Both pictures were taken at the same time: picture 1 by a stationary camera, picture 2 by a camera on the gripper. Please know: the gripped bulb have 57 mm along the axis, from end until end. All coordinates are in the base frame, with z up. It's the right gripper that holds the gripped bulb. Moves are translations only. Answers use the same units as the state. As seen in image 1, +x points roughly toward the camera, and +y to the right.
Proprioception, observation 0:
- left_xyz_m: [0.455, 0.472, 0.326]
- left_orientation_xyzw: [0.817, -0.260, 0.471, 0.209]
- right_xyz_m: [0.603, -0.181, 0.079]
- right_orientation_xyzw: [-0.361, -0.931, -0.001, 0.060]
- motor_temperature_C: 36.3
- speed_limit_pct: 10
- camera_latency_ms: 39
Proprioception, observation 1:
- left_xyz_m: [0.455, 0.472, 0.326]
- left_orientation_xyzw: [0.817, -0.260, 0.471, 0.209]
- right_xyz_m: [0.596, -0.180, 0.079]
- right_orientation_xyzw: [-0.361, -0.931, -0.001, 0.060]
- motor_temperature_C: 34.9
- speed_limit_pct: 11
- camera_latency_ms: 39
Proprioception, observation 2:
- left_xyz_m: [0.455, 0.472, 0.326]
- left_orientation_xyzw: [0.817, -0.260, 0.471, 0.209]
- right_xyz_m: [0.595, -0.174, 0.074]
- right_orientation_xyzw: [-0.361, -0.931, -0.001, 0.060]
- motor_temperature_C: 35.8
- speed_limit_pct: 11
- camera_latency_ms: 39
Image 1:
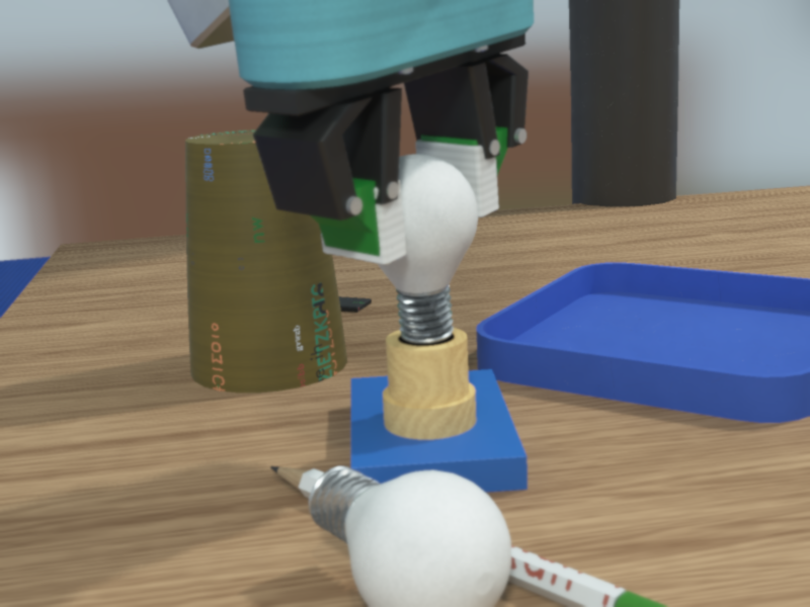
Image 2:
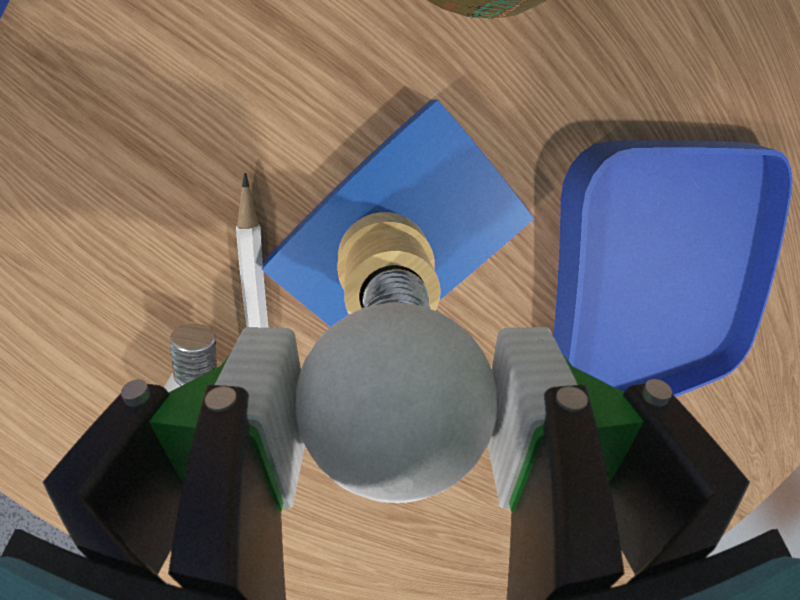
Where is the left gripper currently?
[0.455, 0.472, 0.326]

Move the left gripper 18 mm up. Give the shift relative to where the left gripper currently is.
[0.000, 0.000, 0.018]
